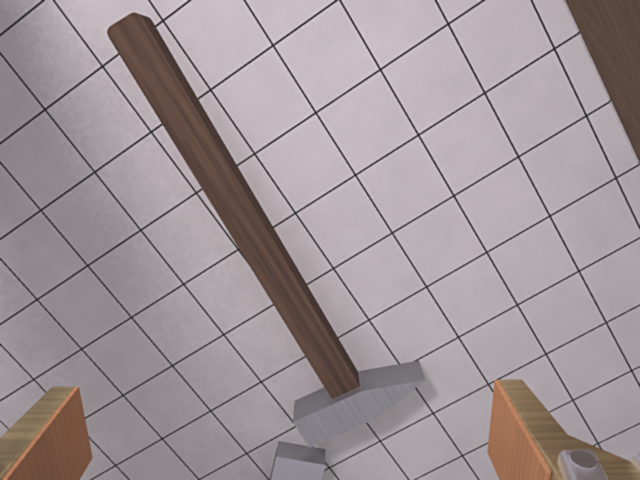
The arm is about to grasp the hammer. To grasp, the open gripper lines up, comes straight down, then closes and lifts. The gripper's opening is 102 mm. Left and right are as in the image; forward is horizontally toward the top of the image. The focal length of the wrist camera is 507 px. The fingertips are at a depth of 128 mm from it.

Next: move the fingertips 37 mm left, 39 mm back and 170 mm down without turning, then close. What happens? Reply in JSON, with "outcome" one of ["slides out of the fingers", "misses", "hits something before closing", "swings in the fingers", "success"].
{"outcome": "success"}

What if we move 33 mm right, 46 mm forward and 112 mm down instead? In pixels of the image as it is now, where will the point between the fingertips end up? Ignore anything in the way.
[378, 163]

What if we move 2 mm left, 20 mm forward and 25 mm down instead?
[286, 305]

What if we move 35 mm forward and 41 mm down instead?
[292, 239]

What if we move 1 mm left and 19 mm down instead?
[287, 377]
